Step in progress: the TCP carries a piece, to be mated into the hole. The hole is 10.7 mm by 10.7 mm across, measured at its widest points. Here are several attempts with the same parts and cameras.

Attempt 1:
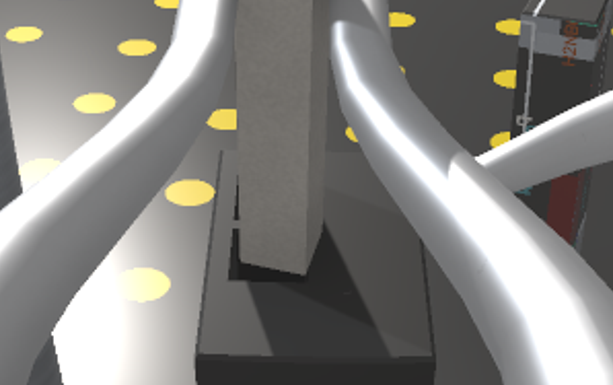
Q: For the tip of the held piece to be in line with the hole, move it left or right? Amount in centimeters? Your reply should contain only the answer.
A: 0.19 cm left
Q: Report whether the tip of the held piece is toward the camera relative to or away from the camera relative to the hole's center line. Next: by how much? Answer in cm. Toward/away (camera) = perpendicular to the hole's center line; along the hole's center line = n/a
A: 0.10 cm away
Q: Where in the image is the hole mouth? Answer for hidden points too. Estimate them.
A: x=269, y=255
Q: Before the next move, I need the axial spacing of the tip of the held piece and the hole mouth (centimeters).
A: 0.04

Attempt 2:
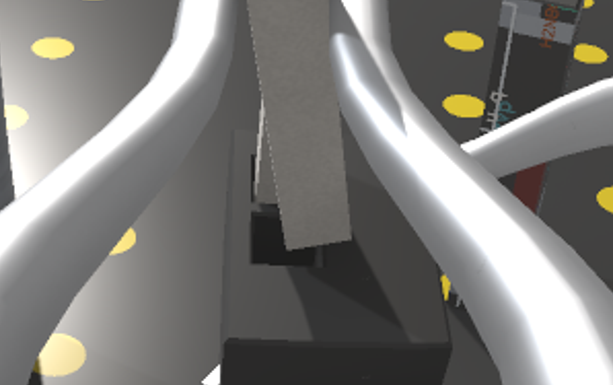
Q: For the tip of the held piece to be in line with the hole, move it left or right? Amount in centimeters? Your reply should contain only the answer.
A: 0.38 cm left
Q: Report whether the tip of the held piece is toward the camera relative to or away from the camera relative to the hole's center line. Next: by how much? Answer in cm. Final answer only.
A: 0.09 cm away
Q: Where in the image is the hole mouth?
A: x=287, y=238
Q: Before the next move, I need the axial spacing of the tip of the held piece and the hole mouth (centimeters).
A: 0.34

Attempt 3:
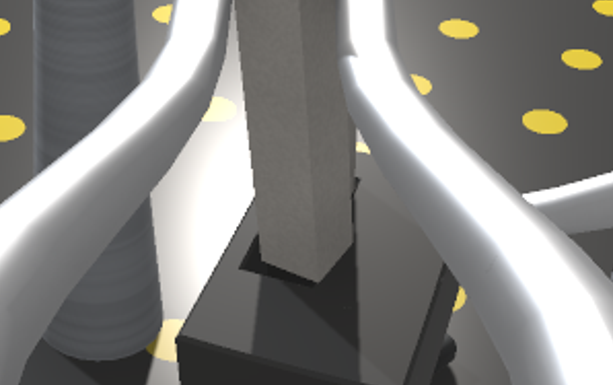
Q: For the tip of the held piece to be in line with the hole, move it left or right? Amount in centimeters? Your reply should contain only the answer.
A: 0.30 cm left
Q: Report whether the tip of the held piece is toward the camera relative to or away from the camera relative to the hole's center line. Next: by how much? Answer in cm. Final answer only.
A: 0.09 cm toward
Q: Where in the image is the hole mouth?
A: x=288, y=252
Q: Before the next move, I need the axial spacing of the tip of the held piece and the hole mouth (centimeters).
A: 0.05

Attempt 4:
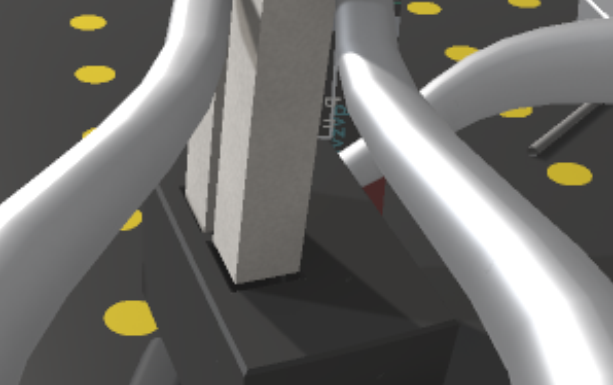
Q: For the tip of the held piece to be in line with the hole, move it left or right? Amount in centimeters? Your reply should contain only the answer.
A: 0.01 cm right
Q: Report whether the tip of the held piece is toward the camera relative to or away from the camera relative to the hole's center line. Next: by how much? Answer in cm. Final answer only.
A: 0.01 cm away
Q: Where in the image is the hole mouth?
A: x=255, y=259
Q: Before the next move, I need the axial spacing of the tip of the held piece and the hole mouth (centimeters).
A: 0.02

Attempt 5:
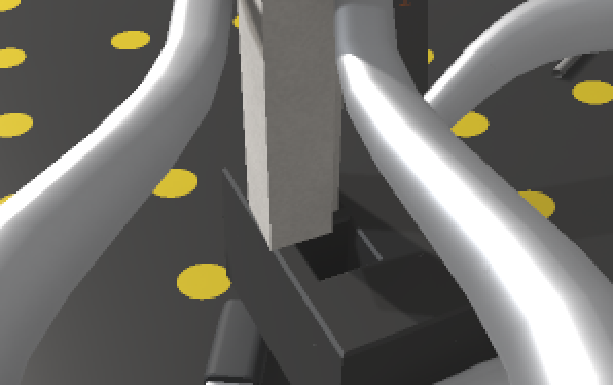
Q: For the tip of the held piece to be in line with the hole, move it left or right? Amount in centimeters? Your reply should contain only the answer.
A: 0.74 cm right
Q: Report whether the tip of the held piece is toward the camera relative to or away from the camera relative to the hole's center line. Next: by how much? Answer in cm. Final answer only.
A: 0.54 cm toward
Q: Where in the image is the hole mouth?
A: x=335, y=247
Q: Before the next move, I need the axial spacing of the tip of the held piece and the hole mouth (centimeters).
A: 1.18
